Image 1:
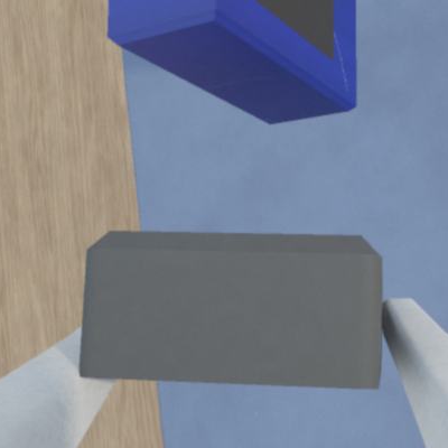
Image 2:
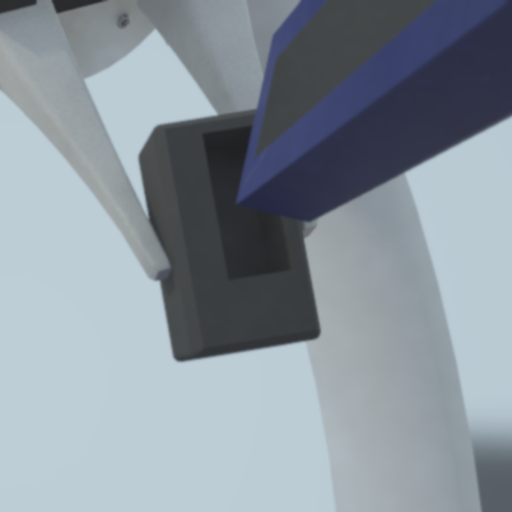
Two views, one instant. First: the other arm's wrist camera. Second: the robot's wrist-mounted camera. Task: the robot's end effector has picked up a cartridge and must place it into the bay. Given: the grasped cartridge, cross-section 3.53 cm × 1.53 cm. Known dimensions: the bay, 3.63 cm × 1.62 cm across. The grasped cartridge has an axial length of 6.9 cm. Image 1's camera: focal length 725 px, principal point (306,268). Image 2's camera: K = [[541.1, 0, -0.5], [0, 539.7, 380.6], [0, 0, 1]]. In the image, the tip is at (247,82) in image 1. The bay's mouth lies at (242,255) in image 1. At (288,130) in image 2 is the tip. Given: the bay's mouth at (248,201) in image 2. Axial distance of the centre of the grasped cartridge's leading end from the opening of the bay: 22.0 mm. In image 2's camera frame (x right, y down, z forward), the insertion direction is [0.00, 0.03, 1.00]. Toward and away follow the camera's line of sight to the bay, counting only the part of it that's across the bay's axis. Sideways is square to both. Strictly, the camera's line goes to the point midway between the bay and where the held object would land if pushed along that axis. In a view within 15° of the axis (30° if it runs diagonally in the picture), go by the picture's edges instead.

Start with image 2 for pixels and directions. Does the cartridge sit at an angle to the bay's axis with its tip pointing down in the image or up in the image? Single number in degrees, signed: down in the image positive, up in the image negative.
-1
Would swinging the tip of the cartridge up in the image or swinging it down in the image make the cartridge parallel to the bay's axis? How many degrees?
1° down
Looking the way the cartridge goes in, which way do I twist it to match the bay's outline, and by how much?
Counterclockwise, 22°
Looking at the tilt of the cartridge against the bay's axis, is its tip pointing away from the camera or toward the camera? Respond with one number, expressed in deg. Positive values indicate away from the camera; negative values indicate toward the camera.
-1
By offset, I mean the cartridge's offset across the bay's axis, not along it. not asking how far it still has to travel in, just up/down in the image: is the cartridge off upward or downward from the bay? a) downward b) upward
b
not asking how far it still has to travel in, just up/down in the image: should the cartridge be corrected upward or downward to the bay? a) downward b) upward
a
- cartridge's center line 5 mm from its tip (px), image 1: (247,45)
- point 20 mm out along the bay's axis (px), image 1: (248,112)
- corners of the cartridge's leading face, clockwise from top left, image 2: (273,42), (338,59), (303,219), (238,203)
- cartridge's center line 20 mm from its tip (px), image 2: (358,70)
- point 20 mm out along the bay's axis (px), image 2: (293,165)
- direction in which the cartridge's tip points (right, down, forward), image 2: [-0.04, 0.03, 1.00]
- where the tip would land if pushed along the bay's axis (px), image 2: (239,175)
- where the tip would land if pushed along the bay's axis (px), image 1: (239,249)
